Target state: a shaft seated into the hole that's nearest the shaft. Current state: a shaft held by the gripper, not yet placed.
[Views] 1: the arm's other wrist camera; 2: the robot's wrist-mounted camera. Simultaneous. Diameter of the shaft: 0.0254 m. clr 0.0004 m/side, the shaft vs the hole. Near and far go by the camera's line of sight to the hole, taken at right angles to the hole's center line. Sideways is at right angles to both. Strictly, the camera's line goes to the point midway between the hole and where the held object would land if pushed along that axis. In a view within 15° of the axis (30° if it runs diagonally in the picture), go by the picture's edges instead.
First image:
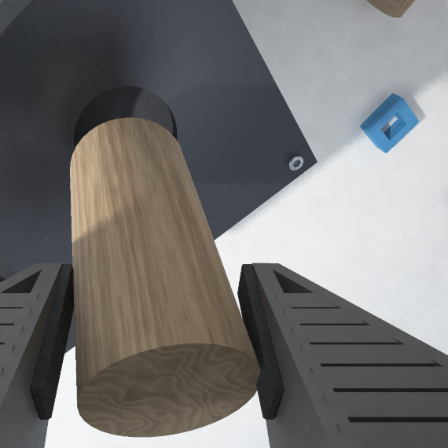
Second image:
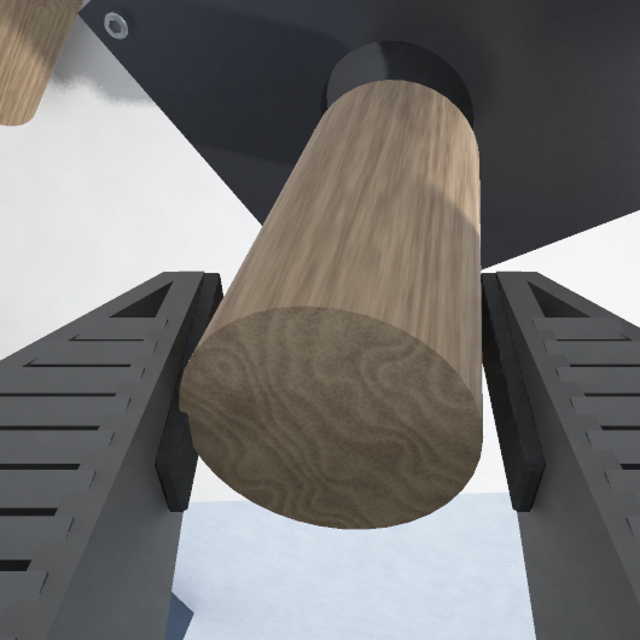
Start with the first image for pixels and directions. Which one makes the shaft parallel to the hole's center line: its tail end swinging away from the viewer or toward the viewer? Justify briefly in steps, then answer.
If it were straight, the shaft would be seen about 28° from end-on
It's seen about 34° from end-on
Its tail end leans 34 - 28 = 6° away from the viewer, so its tip points toward the viewer
Answer: Toward
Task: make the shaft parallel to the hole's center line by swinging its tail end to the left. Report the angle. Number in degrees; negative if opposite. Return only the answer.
-8
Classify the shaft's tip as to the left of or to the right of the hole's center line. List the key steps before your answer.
Tip at [128, 171], hole at [126, 140]
Gap along the axis ≈ 15.5 mm
Pushed straight in, it lands at [115, 143]
Its miss has a component of 11.4 px to the left
Scale that way ≈ 4.01 px/mm
Offset = 11.4 / 4.01 = 2.8 mm
Answer: Left
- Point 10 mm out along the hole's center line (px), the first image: [135, 157]
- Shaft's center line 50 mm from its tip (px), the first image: [165, 366]
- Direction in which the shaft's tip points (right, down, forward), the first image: [-0.15, -0.71, 0.68]
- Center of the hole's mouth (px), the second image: [395, 117]
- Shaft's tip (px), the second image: [393, 164]
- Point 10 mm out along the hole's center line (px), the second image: [382, 146]
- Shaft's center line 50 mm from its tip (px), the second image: [336, 391]
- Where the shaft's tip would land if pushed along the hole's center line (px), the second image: [412, 117]
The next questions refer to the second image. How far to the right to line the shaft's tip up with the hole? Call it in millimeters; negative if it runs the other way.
-2.6
